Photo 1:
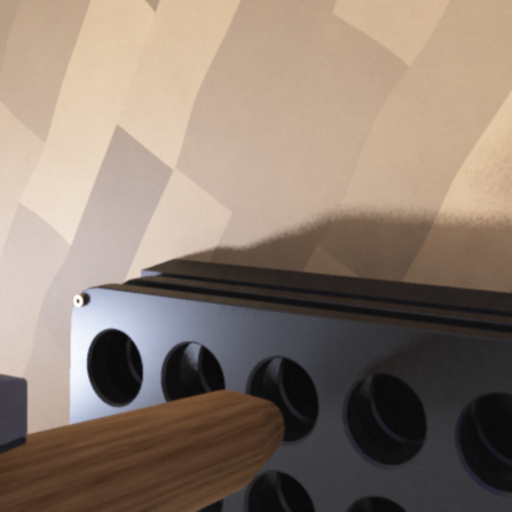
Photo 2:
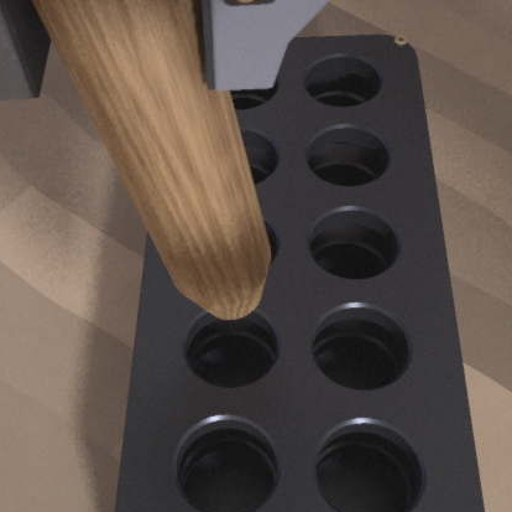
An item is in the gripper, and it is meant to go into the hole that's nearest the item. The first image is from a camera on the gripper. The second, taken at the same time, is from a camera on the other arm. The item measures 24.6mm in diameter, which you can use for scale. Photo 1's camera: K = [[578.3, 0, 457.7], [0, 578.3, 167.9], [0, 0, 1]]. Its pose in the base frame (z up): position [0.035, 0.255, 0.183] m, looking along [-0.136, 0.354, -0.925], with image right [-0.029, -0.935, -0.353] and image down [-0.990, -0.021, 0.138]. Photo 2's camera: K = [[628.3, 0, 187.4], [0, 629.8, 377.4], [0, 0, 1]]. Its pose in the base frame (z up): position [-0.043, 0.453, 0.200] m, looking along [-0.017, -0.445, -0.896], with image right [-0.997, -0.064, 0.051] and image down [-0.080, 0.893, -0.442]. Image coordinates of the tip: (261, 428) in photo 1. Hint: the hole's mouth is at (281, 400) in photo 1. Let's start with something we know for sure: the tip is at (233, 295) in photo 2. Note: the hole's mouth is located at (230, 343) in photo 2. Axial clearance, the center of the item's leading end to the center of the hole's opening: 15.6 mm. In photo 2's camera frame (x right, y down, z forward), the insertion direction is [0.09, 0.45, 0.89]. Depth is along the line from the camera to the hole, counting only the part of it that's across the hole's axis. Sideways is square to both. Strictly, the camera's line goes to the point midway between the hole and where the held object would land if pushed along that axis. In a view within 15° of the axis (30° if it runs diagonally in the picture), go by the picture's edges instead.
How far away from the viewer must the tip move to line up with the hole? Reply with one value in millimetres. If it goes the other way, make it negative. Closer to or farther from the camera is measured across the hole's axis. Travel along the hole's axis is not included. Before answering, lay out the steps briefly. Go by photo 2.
Photo 2: tip at (233, 295), hole at (230, 343)
Photo 1: tip at (261, 428), hole at (281, 400)
Let g be the gap along the axis, d the offset away from photo 2's camera, and s the offset to the right in photo 2
s ≈ 1.2 mm
In photo 2 it looks 12.4 mm out along the axis: 0.5 g + 0.87 d - 0.01 s = 12.4
In photo 1 it looks 7.5 mm out along the axis: 0.67 g - 0.64 d + 0.36 s = 7.5
Solving: g = 15.6 mm, d = 5.3 mm
Final answer: -5.3

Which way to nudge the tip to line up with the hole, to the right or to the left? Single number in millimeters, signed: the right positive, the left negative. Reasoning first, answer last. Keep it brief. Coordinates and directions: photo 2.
Tip at (233, 295), hole at (230, 343)
Gap along the axis ≈ 15.6 mm
Pushed straight in, it lands at (234, 326)
Its miss has a component of 4.3 px to the right
Scale that way ≈ 3.59 px/mm
Offset = 4.3 / 3.59 = 1.2 mm
Final answer: -1.2

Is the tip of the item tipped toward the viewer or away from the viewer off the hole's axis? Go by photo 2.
toward

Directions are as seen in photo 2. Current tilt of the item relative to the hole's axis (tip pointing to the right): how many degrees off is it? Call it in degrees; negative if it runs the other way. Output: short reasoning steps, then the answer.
Tip at (233, 295)
50 mm back along its center line: (177, 146)
If it were straight, that would be at (227, 144)
The difference has a component of 50.5 px to the left
At about 5.27 px/mm, that's 50.5 / 5.27 = 9.6 mm
Its tail end leans asin(9.6 / 50) = 11° that way, so its tip points to the right
Final answer: 11
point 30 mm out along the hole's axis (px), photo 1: (206, 444)
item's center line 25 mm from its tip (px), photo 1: (193, 451)
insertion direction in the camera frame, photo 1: [0.35, 0.00, 0.94]
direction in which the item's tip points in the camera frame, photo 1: [0.33, 0.19, 0.92]
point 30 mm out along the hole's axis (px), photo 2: (227, 279)
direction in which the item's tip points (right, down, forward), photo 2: [0.28, 0.46, 0.85]
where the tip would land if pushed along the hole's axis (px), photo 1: (296, 406)

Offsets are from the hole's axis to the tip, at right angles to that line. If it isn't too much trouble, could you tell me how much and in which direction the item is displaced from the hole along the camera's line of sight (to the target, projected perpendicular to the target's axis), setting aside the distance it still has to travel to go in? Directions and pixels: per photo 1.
4.0 mm toward the camera

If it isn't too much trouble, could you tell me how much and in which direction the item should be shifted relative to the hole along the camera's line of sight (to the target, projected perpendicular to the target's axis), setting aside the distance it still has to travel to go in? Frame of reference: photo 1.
4.0 mm away from the camera

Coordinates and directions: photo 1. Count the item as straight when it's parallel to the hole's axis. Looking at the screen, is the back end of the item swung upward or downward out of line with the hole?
upward

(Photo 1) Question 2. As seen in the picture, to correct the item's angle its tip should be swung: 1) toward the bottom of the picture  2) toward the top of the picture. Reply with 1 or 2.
2
